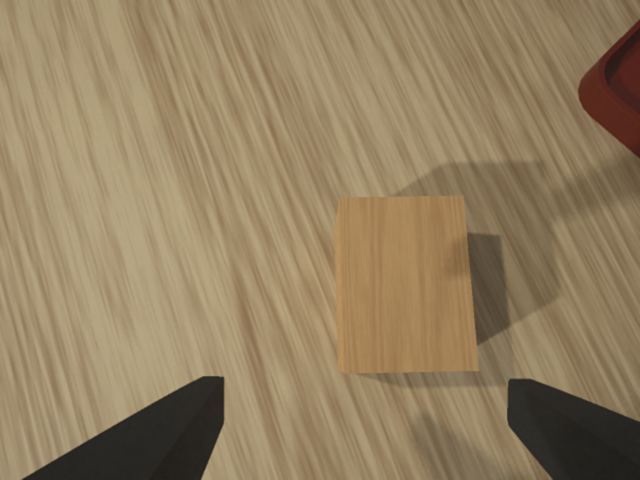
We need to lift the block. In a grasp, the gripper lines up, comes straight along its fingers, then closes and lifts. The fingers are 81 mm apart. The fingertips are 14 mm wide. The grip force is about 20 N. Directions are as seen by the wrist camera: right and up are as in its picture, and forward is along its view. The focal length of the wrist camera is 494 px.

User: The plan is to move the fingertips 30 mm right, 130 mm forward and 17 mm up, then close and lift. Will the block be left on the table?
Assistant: No

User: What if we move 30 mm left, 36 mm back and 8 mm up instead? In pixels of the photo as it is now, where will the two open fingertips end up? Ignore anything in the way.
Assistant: (48, 414) and (429, 417)

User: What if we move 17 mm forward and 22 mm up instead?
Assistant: (234, 312) and (487, 315)

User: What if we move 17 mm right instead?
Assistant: (283, 398) and (566, 400)

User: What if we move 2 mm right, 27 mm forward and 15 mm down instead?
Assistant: (246, 416) and (484, 418)

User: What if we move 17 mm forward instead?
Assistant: (234, 381) and (487, 383)

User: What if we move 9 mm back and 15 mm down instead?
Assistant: (218, 463) and (519, 465)

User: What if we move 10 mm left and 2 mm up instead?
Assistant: (190, 390) and (472, 392)
